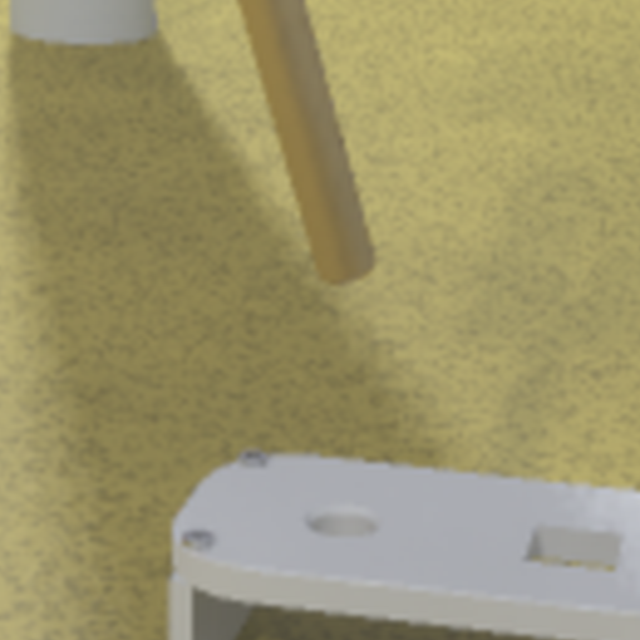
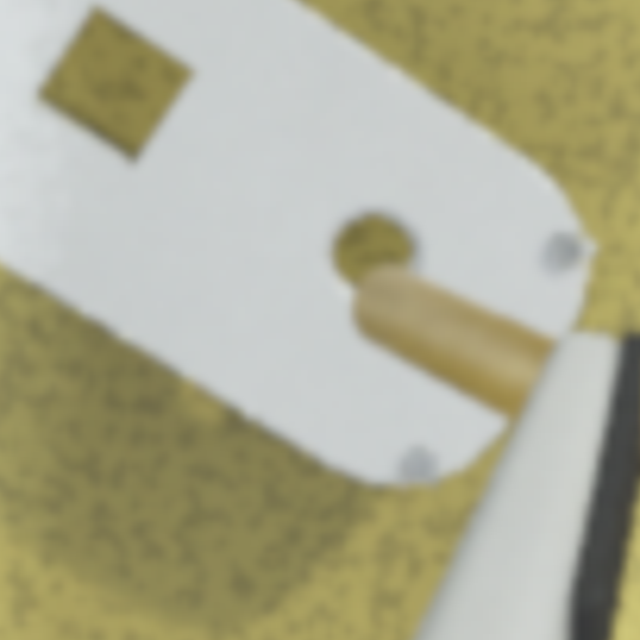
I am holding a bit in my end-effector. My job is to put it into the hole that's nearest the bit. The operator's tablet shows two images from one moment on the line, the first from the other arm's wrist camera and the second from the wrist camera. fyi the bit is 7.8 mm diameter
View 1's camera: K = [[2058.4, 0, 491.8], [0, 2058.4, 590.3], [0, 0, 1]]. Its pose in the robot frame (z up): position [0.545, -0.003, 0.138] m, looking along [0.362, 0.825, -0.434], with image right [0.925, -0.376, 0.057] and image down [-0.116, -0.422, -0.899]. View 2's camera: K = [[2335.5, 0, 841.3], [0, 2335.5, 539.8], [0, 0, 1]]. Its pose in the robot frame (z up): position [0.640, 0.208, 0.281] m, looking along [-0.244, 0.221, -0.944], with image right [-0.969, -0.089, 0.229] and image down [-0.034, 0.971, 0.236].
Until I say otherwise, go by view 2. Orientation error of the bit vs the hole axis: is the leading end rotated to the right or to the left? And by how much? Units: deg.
Left, 17°

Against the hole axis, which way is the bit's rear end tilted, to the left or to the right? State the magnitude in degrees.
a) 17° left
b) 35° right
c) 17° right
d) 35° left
c

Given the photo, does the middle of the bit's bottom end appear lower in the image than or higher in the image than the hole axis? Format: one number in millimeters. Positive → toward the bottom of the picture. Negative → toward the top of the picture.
0.5
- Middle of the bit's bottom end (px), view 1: (349, 274)
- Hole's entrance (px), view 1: (343, 520)
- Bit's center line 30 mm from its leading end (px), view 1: (284, 47)
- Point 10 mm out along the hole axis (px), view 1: (345, 452)
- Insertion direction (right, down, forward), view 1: [-0.06, 0.90, 0.43]
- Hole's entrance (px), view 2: (373, 256)
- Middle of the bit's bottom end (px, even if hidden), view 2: (388, 306)
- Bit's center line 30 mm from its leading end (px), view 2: (510, 368)
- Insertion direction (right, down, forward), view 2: [-0.23, -0.24, 0.94]
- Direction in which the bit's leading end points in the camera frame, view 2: [-0.50, -0.26, 0.83]
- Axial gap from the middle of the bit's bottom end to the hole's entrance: 34.3 mm
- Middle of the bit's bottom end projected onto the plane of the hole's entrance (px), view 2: (373, 261)
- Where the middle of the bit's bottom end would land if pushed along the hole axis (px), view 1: (342, 519)
